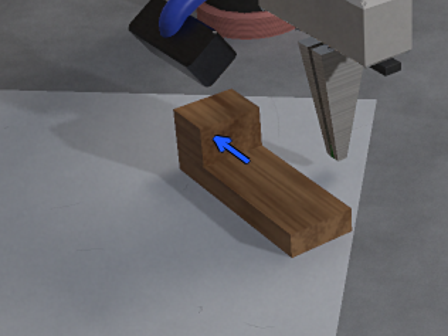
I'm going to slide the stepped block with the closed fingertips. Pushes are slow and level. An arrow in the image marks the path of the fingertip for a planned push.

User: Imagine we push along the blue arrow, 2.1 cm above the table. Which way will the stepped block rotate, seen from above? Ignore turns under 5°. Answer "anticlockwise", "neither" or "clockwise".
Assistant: neither
